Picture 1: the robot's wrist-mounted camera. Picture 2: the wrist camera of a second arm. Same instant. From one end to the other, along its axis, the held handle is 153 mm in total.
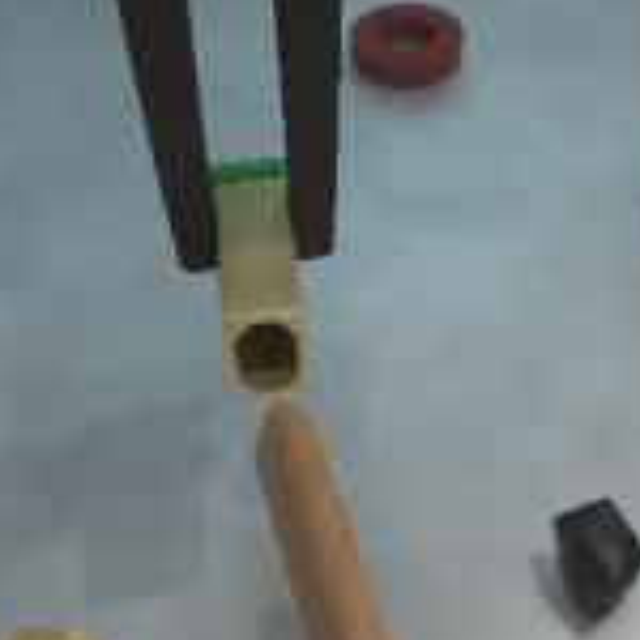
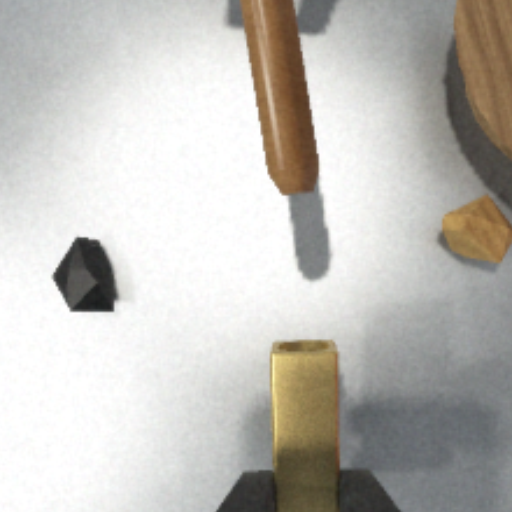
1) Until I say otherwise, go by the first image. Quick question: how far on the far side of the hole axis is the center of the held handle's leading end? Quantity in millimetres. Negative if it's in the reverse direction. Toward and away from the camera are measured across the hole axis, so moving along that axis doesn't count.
-15.4
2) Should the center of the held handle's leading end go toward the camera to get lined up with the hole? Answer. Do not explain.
no
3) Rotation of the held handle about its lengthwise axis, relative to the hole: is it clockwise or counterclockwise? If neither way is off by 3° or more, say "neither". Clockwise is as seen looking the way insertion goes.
clockwise
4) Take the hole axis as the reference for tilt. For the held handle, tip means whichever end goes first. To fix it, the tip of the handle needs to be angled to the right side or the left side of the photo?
It needs to be angled to the right side.
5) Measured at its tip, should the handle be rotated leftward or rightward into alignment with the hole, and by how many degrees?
Rightward, 7.8°
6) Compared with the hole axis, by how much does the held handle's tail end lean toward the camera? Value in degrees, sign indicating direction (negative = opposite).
-0.1
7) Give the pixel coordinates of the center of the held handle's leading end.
[278, 418]
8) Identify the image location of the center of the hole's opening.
[267, 357]
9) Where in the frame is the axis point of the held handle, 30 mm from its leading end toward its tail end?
[329, 584]
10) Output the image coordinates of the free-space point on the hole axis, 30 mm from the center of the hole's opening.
[282, 497]
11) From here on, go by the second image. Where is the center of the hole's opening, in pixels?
[303, 345]
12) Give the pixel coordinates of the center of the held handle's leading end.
[297, 193]
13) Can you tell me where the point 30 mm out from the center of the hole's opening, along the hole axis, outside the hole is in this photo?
[301, 193]
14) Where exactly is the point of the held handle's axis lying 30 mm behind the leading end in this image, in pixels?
[271, 30]
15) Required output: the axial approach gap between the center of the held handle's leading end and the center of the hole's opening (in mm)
29.0 mm
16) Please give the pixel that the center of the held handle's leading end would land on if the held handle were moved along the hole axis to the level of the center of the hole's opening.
[300, 357]
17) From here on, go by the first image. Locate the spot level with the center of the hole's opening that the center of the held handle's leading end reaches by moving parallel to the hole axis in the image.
[263, 285]
